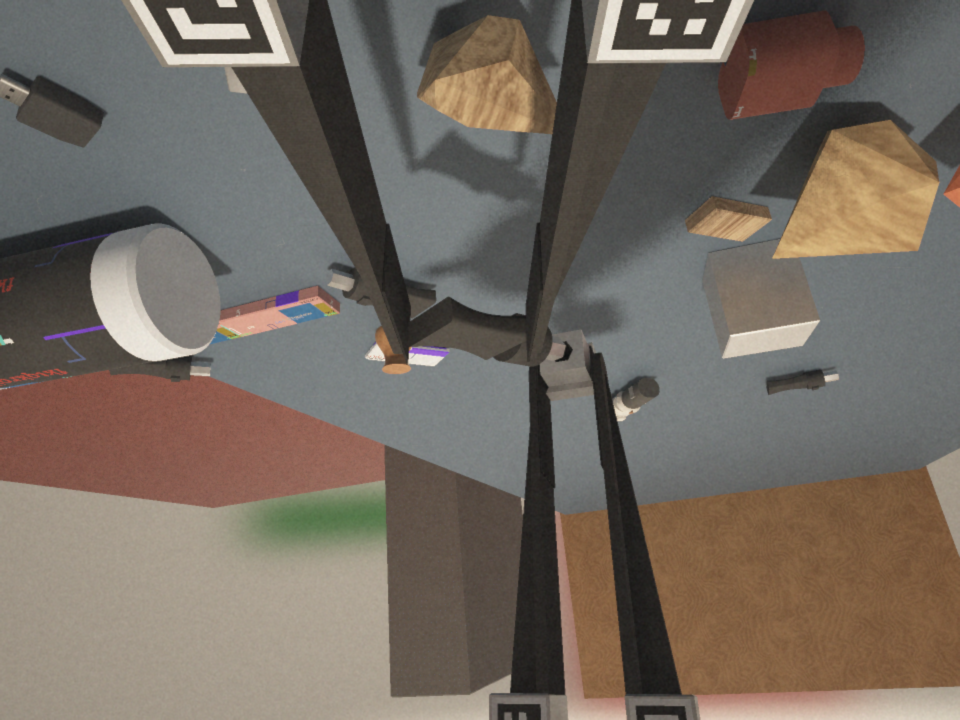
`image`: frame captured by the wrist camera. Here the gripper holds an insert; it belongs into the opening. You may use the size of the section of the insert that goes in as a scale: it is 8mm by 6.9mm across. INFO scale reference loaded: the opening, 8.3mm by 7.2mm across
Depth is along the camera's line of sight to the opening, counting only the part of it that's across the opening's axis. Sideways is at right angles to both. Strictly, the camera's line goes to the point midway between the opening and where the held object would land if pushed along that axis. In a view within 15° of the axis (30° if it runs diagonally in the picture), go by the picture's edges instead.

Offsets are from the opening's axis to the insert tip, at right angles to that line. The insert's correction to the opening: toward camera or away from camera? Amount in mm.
Away from camera, 2.0 mm.
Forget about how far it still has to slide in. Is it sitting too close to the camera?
Yes
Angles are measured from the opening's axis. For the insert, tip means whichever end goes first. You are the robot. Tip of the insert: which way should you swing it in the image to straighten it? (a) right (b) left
b
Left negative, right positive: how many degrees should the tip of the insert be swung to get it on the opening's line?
-32°
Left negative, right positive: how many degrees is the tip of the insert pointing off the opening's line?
32°
